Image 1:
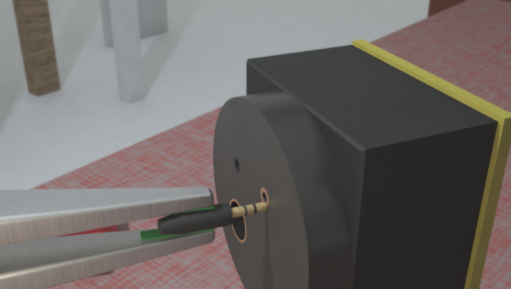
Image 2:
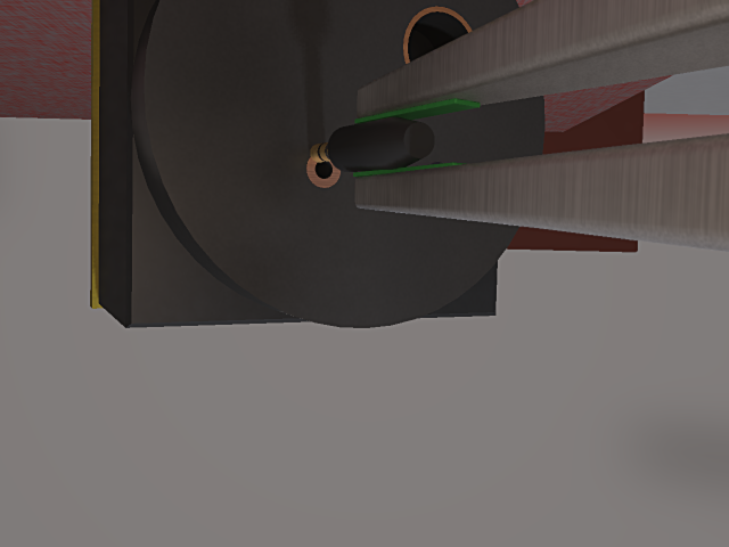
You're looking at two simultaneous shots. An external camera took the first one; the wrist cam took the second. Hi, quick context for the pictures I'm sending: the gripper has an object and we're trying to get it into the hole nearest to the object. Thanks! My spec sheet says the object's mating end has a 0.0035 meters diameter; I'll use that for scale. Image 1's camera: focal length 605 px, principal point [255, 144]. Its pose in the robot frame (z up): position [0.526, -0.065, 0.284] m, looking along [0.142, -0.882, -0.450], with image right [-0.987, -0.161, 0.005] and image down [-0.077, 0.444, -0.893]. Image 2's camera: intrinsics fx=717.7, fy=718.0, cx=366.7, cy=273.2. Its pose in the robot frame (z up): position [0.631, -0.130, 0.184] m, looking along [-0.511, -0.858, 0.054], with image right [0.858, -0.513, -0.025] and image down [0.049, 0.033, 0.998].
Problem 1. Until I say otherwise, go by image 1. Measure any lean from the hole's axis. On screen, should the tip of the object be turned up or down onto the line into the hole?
up

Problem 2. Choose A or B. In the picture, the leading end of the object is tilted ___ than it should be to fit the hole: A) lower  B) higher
A

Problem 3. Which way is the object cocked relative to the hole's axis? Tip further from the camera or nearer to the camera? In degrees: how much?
Further, 1 degree

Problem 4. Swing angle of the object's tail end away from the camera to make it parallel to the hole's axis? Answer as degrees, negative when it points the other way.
1
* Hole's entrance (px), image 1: [264, 197]
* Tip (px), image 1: [265, 206]
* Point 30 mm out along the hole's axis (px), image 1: [183, 215]
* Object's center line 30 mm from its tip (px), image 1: [184, 222]
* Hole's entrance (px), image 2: [323, 169]
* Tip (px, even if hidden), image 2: [317, 153]
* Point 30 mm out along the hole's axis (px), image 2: [398, 155]
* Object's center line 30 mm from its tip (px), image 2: [391, 143]
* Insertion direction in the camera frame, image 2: [-0.44, -0.06, 0.90]
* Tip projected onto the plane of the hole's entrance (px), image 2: [317, 153]
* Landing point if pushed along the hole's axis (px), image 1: [266, 206]
